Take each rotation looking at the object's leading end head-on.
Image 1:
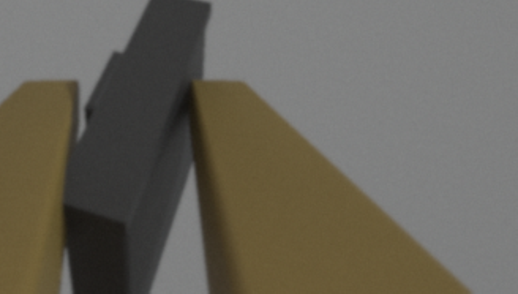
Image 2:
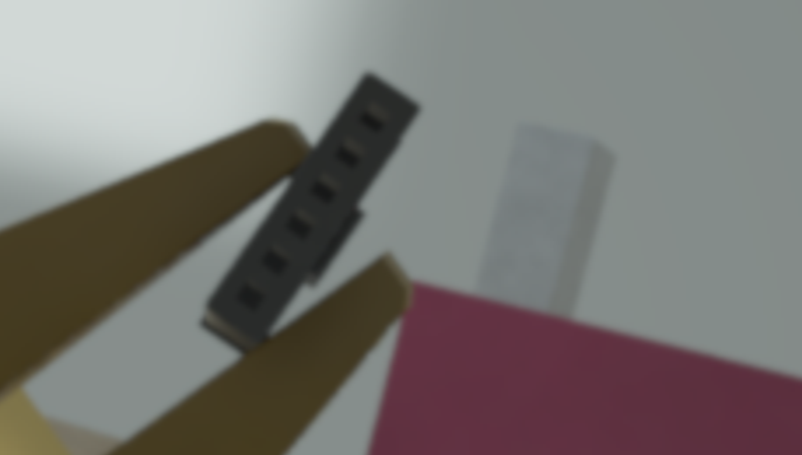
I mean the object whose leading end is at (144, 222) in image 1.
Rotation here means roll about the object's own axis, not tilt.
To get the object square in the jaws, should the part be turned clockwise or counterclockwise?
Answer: Clockwise
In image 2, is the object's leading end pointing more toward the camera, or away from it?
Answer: Toward
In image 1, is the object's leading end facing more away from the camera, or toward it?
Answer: Away
